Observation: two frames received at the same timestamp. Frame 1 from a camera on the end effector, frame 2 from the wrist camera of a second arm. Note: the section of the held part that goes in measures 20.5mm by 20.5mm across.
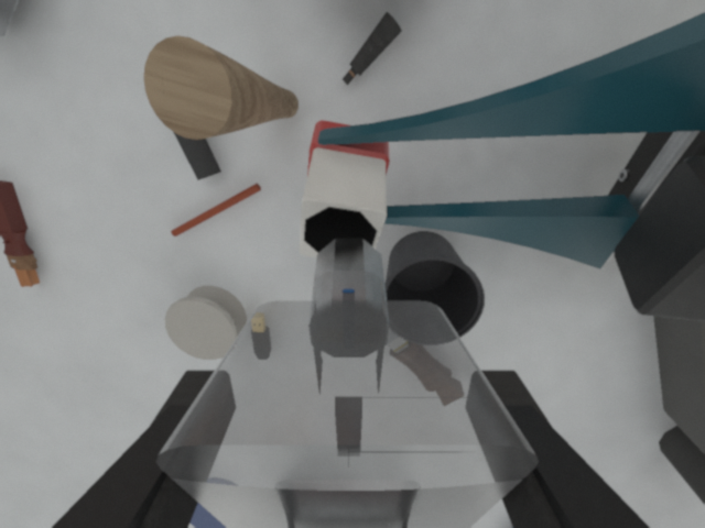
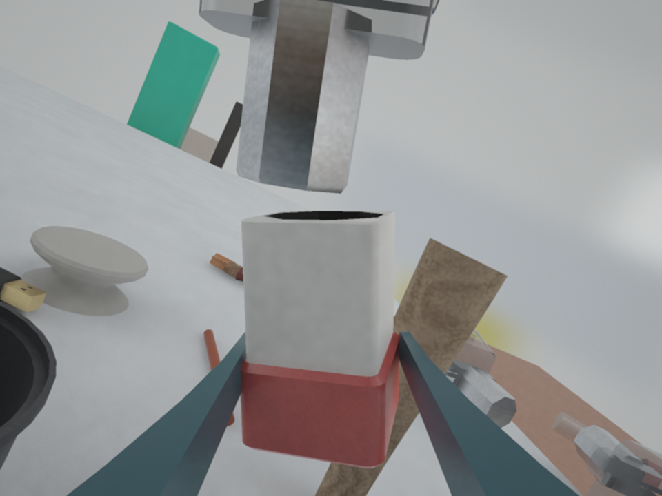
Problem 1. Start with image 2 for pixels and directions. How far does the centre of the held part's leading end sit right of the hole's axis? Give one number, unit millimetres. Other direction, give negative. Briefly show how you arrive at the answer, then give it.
Tip at (293, 183), hole at (324, 214)
Gap along the axis ≈ 6.4 mm
Pushed straight in, it lands at (293, 216)
Its miss has a component of 31.0 px left
Scale that way ≈ 4.98 px/mm
Offset = 31.0 / 4.98 = 6.2 mm
Final answer: -6.2

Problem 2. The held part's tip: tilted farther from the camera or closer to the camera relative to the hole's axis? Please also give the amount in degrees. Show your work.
If it were straight, the held part would be seen about 90° from end-on
It's seen about 85° from end-on
Its tail end leans 90 - 85 = 5° closer to the camera, so its tip points farther from the camera
Final answer: farther, 5 degrees

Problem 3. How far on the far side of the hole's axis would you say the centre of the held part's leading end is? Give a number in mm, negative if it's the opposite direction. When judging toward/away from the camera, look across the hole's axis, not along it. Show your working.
Image 2: tip at (293, 183), hole at (324, 214)
Image 1: tip at (349, 262), hole at (339, 235)
Let g be the gap along the axis, d the offset away from image 2's camera, and s the offset to the right in image 2
s ≈ -6.2 mm
In image 2 it looks 6.2 mm out along the axis: 1.0 g + 0.08 d = 6.2
In image 1 it looks 4.1 mm across the axis (right is positive): -0.97 d - 0.25 s = 4.1
Solving: g = 6.4 mm, d = -2.6 mm
Final answer: -2.6
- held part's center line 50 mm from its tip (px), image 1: (348, 410)
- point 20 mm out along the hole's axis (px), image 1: (334, 284)
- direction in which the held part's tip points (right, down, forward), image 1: [0.00, -0.67, 0.74]
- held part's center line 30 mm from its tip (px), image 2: (315, 17)
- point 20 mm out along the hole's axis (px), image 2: (323, 113)
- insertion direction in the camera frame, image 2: [0.01, 0.99, 0.16]
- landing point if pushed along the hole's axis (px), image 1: (350, 248)

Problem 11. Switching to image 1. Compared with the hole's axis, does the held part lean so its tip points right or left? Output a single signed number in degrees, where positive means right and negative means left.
-2

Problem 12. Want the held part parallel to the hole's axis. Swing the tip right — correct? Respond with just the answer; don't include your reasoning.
yes

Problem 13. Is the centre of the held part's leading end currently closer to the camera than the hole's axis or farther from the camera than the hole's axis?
farther

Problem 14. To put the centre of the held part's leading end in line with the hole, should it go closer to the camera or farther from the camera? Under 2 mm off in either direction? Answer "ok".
closer
